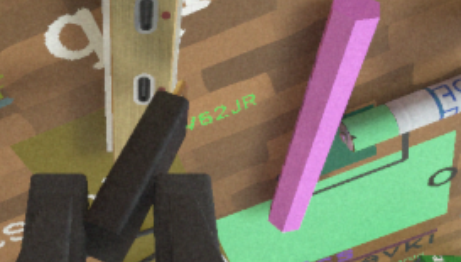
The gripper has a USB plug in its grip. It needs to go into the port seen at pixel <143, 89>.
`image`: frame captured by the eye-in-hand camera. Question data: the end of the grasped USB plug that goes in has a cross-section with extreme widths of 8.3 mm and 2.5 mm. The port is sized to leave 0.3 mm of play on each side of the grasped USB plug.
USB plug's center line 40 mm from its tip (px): (108,231)
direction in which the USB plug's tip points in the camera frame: [0.41, -0.62, 0.67]
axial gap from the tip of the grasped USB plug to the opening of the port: 5.5 mm
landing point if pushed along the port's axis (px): (180,76)
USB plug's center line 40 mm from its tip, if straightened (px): (198,249)
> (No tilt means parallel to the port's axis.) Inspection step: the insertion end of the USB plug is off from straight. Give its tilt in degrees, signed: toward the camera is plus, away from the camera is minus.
-2°
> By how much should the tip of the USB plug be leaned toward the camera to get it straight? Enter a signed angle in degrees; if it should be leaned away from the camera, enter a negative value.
2°
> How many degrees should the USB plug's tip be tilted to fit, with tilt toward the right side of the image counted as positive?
-24°
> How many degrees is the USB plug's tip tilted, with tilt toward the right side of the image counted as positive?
24°
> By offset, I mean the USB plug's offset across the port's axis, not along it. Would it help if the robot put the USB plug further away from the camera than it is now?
Yes
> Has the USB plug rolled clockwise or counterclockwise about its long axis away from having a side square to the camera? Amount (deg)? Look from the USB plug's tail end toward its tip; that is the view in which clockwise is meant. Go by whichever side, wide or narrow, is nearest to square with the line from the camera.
counterclockwise, 16°
